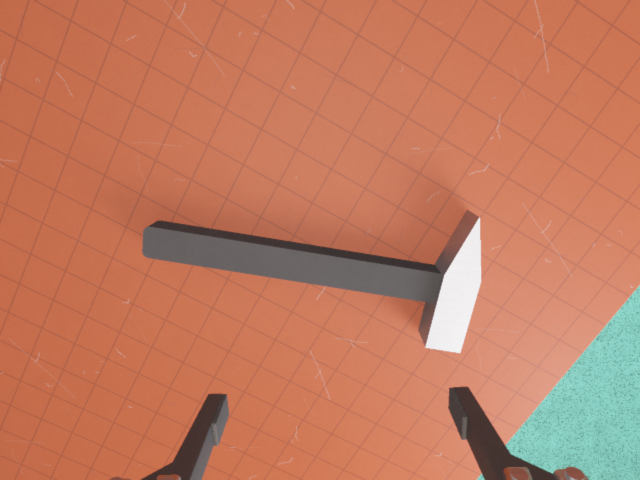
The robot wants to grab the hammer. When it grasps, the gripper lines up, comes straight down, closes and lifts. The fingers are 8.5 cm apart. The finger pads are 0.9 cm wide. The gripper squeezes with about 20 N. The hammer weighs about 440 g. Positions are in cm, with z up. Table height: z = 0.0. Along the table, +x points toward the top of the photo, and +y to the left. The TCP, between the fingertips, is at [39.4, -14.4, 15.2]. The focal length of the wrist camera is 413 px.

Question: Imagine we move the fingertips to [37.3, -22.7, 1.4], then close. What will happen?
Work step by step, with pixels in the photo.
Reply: Open fingertips: [388, 304] and [507, 300]
Their height above the table: 1.4 cm
Way in: clear.
The fingers overlap it by 1.2 cm from their tips.
Width at the pads: 2.7 cm
Once gripped, the pads press on it about 15° from head-on.
Weight: about 440 g
Center of mass: [432, 288], 1.2 cm horizontally from the middle of where it's gripped
The pads can hold that.
Answer: It's held firmly, and lifts cleanly.

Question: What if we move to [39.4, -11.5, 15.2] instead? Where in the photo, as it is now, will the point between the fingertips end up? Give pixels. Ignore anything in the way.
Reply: [262, 399]

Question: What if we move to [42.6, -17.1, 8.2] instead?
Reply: [386, 264]

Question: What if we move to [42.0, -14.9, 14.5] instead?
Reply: [350, 331]

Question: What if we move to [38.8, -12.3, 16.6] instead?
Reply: [280, 439]

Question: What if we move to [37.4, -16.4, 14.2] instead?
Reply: [383, 427]

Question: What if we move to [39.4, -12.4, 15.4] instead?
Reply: [284, 403]

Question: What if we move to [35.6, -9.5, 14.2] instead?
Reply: [224, 460]
